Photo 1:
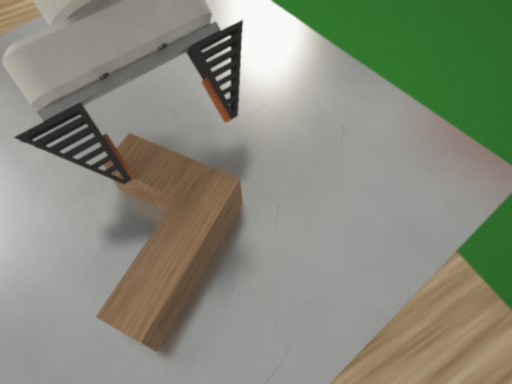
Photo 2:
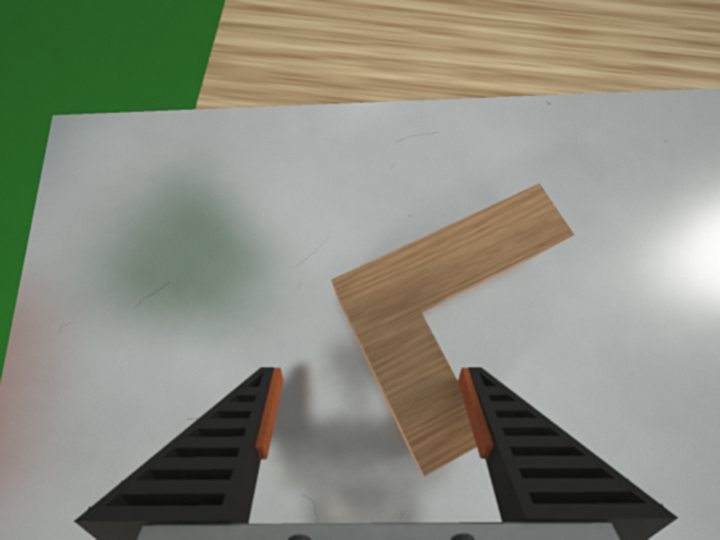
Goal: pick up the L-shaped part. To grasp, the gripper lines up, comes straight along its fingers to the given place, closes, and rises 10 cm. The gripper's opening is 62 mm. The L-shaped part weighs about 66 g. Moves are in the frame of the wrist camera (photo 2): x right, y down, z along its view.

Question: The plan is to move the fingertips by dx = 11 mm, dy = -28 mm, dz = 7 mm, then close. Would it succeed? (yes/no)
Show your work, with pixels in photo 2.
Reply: Open fingertips: (315, 293) and (481, 293)
Their height above the table: 33 mm
Way in: clear.
Between the pads: nothing. They close 2 mm to the side of it.
Answer: no

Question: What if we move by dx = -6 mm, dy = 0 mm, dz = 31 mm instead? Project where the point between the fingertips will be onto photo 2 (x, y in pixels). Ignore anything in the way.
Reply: (355, 352)

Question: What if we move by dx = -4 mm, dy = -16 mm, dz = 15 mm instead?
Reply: (359, 321)

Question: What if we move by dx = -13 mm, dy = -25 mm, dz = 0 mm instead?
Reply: (335, 301)
